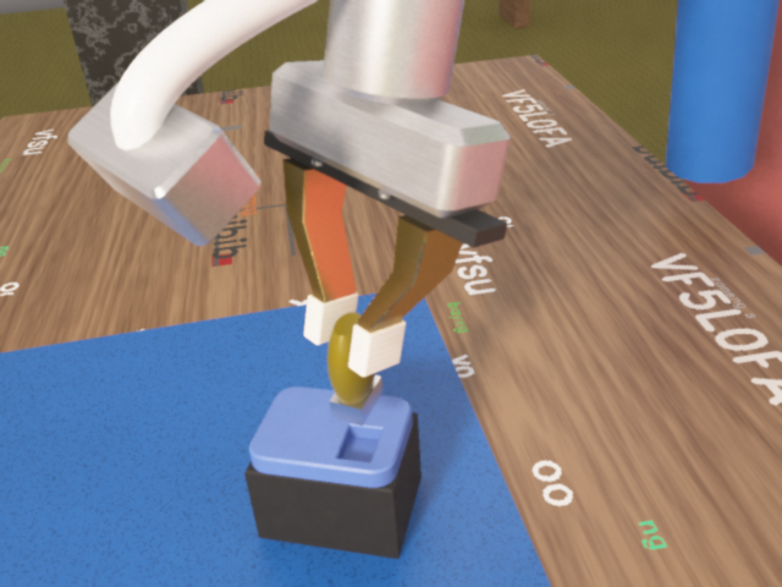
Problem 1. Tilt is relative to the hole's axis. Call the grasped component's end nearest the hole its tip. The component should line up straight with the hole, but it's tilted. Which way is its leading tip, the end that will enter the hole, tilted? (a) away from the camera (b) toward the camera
a

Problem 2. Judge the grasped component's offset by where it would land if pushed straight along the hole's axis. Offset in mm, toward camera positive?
-2 mm

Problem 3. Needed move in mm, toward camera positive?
2 mm

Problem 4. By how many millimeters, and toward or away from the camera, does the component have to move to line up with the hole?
2 mm toward the camera.

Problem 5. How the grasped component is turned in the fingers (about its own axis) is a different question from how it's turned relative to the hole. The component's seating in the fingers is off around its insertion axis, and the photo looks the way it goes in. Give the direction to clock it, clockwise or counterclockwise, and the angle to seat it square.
clockwise, 23.3°

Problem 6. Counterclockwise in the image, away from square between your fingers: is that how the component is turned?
Yes

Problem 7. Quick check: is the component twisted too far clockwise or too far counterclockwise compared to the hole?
clockwise

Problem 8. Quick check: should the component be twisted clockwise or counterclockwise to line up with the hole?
counterclockwise

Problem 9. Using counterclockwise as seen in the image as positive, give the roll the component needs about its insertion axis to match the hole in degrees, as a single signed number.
9.8

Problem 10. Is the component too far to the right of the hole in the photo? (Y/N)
Y
